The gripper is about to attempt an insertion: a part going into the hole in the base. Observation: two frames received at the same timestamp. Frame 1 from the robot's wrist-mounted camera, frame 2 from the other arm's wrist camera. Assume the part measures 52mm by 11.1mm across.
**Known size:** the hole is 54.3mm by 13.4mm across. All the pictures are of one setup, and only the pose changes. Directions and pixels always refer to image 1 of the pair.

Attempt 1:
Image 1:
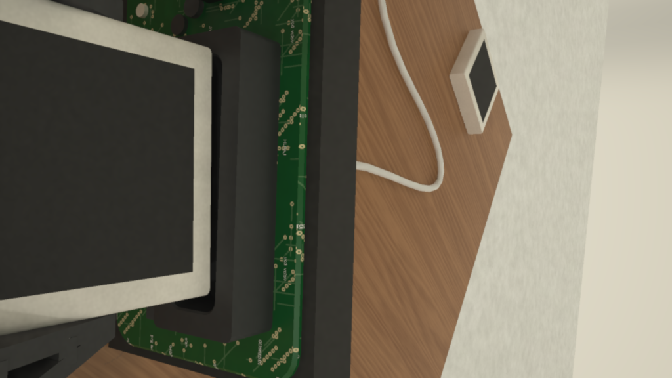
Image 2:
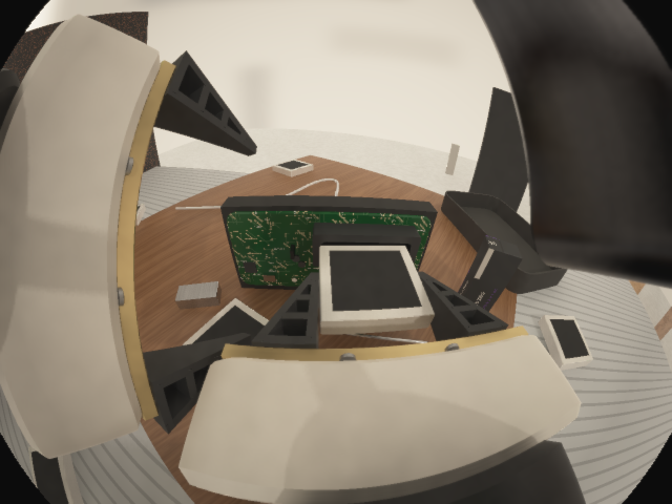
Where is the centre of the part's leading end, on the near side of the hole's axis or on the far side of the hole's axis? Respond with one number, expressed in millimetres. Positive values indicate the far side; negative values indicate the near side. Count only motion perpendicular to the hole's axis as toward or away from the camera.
0

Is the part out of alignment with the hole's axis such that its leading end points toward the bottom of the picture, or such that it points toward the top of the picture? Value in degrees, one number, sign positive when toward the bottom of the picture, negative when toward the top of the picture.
-1

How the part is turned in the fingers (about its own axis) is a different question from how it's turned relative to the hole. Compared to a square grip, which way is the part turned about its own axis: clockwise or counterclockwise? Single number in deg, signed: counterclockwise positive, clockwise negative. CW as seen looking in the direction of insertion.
0

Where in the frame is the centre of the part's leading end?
(193, 171)

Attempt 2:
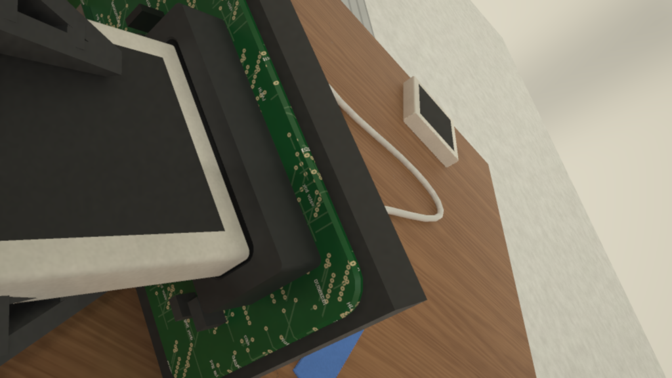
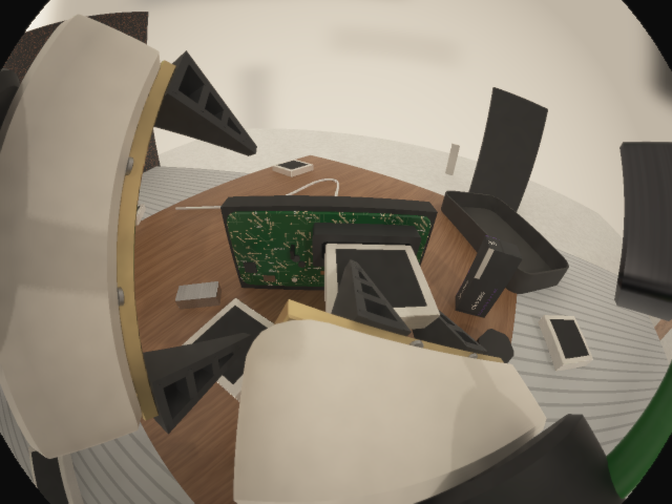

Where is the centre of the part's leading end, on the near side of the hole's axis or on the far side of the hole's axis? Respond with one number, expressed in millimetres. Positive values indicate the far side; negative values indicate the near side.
-1

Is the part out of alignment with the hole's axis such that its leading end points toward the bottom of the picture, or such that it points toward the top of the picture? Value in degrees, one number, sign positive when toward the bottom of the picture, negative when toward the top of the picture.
0

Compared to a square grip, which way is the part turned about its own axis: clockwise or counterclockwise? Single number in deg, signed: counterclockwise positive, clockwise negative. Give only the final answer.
28

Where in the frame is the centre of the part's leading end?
(194, 155)

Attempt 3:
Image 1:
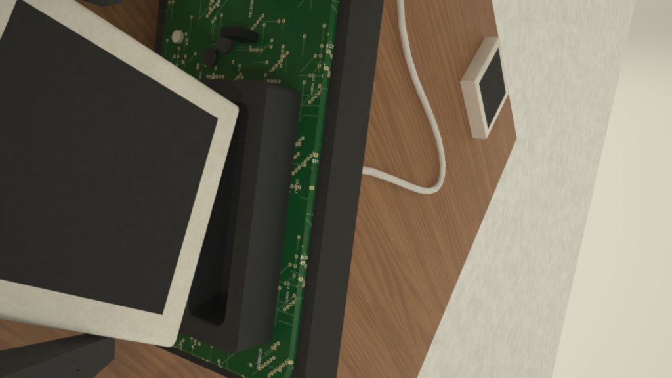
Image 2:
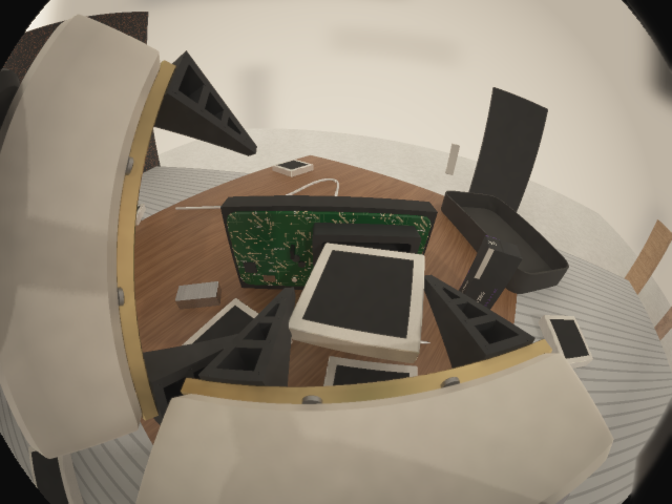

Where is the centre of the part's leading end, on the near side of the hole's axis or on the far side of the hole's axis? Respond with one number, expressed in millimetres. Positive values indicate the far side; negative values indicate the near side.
-10

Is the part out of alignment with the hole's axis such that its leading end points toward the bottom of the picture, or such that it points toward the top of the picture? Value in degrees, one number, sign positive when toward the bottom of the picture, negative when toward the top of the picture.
19

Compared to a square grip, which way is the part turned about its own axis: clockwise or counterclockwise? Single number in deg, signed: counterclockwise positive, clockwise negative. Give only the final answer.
1

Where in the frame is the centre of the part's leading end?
(192, 218)

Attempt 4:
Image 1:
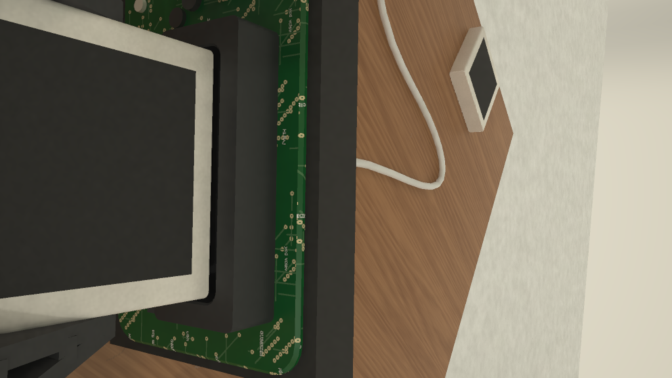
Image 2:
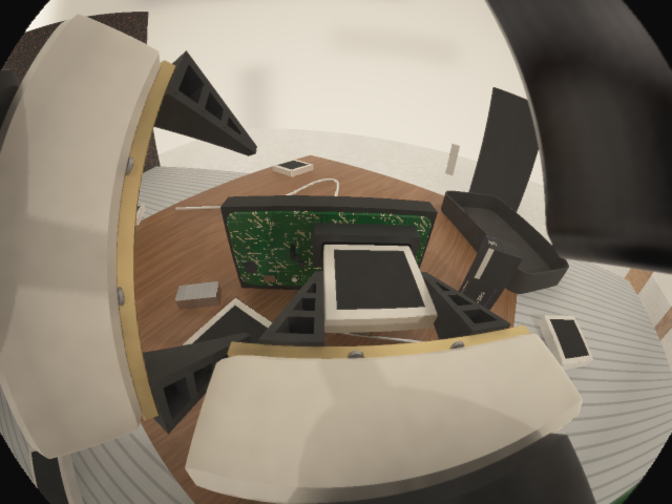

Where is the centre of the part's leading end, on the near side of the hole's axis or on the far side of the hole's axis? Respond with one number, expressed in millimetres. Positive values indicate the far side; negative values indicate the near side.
0

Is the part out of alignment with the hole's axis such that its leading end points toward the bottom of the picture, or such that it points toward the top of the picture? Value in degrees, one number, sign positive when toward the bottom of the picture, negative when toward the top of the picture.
0

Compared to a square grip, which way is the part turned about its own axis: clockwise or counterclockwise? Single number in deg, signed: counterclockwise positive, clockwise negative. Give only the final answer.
0

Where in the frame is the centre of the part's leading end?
(193, 174)
